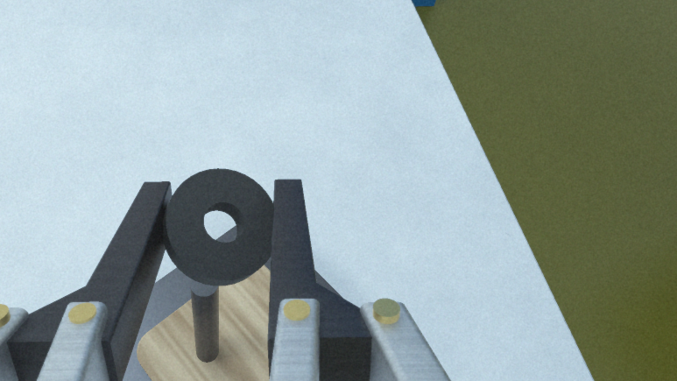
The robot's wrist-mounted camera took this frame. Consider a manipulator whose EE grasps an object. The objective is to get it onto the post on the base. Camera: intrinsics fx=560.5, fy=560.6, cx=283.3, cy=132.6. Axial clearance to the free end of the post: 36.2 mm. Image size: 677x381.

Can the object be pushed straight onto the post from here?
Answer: Not yet. Tilt the object's upper end 14° left and 14° to the far side, pivoting on its bottom. Move the object 4.0 mm left and 3.5 mm to the far side. Then guide it straight on.

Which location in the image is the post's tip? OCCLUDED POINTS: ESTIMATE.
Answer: (204, 283)

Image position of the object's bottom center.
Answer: (217, 229)

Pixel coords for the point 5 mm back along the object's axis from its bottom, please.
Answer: (222, 223)

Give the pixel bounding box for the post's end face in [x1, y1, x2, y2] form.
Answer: [189, 270, 218, 296]

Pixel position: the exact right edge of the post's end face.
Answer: (218, 282)

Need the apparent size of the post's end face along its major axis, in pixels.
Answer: 29

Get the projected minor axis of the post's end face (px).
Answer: 26

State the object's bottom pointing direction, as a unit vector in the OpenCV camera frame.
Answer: [-0.34, 0.44, 0.83]

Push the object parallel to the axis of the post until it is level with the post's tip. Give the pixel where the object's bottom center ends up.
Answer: (218, 293)

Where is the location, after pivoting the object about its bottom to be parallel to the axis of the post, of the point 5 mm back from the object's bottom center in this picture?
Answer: (217, 219)

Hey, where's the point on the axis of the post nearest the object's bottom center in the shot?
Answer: (201, 218)
